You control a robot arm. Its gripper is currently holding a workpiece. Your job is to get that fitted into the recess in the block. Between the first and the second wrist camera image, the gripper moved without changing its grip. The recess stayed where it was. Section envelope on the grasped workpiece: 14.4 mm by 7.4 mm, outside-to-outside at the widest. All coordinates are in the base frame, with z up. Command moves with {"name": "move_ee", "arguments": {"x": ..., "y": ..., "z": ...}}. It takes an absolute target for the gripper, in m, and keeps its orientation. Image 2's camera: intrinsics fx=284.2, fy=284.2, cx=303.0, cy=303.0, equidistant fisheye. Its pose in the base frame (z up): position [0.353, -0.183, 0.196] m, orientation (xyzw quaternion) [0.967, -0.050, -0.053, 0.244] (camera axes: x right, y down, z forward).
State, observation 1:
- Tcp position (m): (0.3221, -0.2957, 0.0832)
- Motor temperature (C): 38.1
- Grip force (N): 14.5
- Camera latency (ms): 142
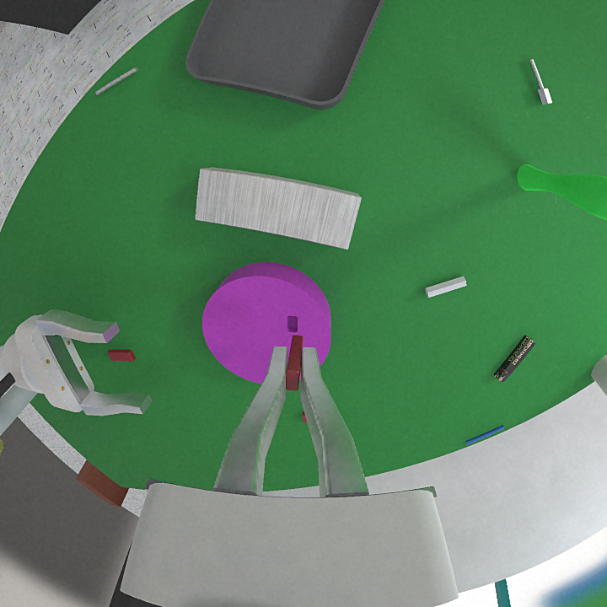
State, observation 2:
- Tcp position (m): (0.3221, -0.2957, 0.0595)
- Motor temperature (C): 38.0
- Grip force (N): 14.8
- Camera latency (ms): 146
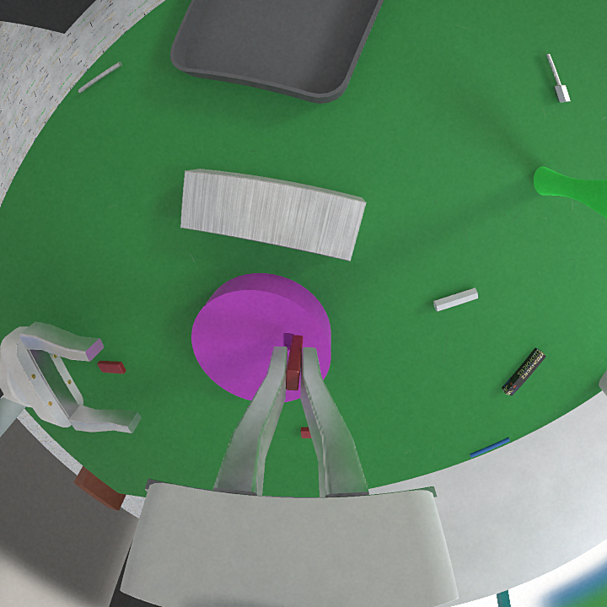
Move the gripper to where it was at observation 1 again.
{"name": "move_ee", "arguments": {"x": 0.3221, "y": -0.2957, "z": 0.0832}}
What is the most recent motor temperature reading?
38.0 C
